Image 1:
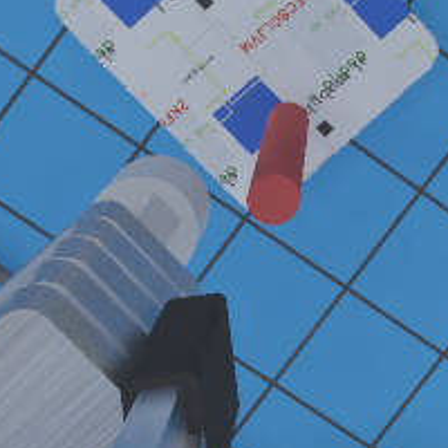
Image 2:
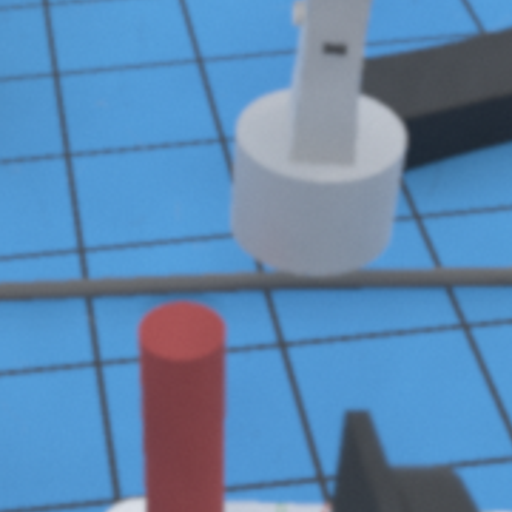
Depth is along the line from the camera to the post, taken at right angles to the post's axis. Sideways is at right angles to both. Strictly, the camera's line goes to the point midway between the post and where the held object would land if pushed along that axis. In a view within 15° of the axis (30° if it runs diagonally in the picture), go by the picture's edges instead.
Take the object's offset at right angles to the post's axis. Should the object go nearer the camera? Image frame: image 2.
Yes
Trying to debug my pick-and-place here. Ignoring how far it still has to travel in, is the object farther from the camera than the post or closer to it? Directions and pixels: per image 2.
Farther
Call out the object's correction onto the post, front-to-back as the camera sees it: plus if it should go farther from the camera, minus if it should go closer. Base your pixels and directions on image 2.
-17.3 mm
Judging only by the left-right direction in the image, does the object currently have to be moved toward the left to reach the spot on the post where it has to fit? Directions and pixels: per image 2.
Yes
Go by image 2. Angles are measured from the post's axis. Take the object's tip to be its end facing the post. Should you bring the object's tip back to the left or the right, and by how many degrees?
The right, 2°
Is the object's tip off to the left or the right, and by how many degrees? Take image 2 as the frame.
The left, 2°
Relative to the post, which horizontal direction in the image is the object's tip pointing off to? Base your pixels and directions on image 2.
Left
